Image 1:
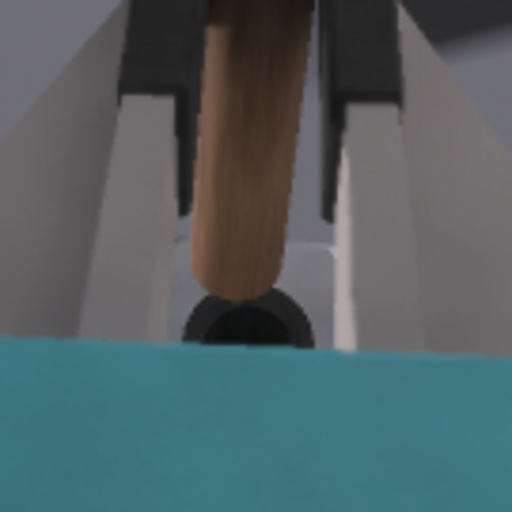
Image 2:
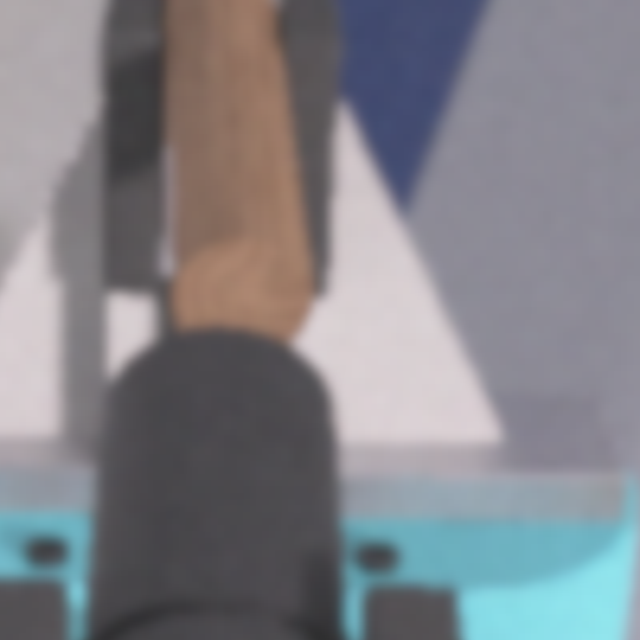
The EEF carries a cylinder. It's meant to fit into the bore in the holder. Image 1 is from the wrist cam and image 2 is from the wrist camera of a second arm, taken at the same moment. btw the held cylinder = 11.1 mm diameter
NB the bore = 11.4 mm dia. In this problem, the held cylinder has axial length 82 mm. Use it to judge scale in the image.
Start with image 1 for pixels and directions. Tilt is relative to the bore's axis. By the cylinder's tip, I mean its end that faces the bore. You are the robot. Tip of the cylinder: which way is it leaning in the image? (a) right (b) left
b
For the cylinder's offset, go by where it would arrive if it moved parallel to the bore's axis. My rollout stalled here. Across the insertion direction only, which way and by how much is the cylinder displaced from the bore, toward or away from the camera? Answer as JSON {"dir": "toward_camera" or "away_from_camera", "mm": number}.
{"dir": "toward_camera", "mm": 1.1}
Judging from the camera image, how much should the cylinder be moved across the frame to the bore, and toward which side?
1.8 mm toward the right
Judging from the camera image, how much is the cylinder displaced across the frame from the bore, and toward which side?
1.8 mm toward the left
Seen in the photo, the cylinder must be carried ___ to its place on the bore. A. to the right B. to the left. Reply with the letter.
A
